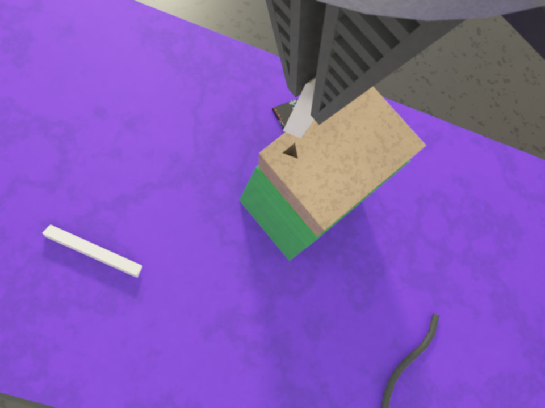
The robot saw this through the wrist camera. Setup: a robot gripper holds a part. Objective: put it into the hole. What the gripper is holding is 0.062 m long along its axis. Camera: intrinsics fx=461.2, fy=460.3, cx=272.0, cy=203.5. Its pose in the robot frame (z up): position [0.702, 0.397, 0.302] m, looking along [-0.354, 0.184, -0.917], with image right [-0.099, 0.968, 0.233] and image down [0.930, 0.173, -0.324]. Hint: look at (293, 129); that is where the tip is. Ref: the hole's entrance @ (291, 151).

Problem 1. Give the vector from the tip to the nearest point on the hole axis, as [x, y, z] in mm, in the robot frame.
[-1.6, 1.7, 0.6]
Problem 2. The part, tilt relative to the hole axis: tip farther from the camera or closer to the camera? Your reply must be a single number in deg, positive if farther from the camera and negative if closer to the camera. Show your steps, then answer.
Tip at (293, 129)
30 mm back along its center line: (304, 111)
If it were straight, that would be at (299, 104)
The difference has a component of 5.6 px closer to the camera
At about 2.53 px/mm, that's 5.6 / 2.53 = 2.2 mm
Its back end leans asin(2.2 / 30) = 4° that way, so its tip points farther from the camera
Answer: 4
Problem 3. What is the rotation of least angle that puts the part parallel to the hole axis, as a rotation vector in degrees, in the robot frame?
[4, -5, -2]
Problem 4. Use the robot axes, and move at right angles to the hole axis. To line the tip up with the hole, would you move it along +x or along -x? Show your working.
Move right ≈ 1.6 mm, along [0.13, 0.98, 0.16]
Move farther from the camera ≈ 1.9 mm, along [-0.97, 0.10, 0.21]
x: 1.6 × 0.13 + 1.9 × -0.97 = -1.6 mm
Answer: -x
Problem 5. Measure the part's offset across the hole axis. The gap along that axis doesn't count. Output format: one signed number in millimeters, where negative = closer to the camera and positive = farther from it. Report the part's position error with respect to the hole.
-1.9
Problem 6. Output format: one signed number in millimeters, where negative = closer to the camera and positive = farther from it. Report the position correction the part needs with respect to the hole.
1.9
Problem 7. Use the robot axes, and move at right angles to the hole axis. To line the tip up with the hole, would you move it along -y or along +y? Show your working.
Move right ≈ 1.6 mm, along [0.13, 0.98, 0.16]
Move farther from the camera ≈ 1.9 mm, along [-0.97, 0.10, 0.21]
y: 1.6 × 0.98 + 1.9 × 0.1 = 1.8 mm
Answer: +y
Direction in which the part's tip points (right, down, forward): [-0.09, 0.08, 0.99]
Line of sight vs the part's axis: 16°
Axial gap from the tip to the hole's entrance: 39.0 mm
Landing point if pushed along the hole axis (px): (287, 154)
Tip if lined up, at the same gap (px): (298, 126)
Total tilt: 6°
